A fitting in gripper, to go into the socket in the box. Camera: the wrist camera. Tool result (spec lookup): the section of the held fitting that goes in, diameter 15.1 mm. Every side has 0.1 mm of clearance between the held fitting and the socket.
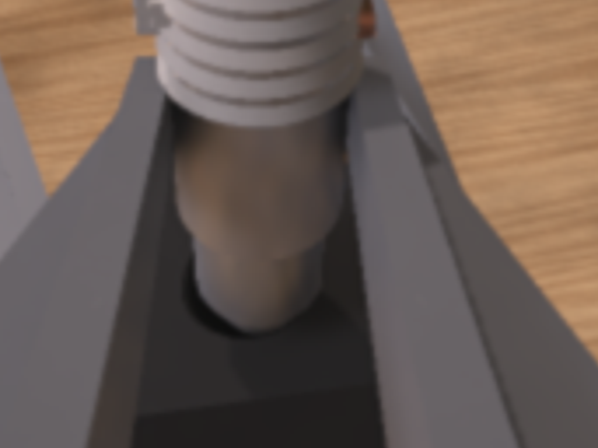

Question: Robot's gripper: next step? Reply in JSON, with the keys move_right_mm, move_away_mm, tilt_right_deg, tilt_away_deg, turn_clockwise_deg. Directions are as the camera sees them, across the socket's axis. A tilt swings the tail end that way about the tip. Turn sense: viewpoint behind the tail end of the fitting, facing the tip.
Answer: {"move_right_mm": -1.0, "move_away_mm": 4.2, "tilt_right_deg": -6, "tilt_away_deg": 0, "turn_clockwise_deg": 0}

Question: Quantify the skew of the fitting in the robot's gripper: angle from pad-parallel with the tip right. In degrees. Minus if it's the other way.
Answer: 0

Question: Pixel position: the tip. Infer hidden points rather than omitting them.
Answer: [259, 305]

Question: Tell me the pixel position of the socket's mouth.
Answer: [247, 280]

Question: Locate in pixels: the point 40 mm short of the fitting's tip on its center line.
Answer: [260, 73]

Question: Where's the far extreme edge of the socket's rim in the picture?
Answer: [239, 231]

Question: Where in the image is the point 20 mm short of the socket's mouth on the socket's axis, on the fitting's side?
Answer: [229, 178]

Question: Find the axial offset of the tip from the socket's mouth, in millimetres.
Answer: 0.6 mm

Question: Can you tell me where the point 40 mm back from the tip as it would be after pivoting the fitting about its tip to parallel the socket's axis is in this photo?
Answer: [222, 80]

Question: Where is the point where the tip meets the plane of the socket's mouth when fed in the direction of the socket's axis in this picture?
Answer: [260, 307]
